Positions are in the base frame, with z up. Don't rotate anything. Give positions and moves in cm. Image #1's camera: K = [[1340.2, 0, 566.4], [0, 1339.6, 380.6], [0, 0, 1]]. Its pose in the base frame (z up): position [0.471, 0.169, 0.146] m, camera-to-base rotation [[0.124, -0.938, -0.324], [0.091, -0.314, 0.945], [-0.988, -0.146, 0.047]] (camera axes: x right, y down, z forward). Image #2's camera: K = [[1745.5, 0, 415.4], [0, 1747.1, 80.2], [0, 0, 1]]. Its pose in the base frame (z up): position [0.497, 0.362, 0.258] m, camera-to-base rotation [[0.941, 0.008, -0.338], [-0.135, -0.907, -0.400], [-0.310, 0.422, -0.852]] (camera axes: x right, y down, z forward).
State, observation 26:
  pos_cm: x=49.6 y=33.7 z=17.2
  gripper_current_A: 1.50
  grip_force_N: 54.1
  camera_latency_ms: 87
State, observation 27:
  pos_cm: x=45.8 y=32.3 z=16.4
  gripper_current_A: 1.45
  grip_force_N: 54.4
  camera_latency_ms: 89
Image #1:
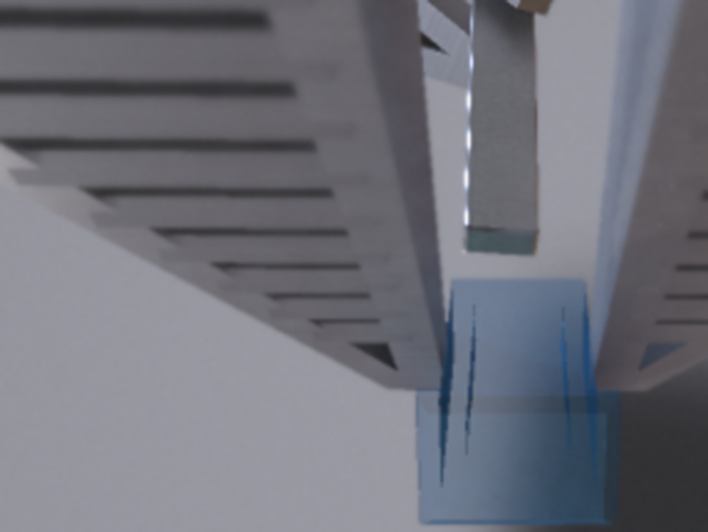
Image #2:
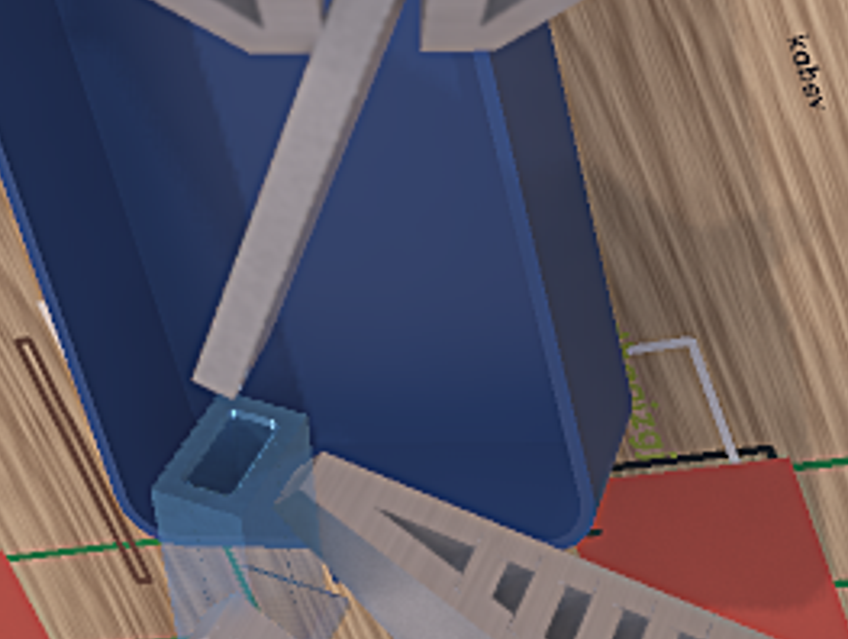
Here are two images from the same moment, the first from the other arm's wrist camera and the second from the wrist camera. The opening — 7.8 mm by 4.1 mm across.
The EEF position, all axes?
x=45.8 y=32.3 z=16.4

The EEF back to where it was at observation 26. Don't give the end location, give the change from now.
x=3.8 y=1.4 z=0.8
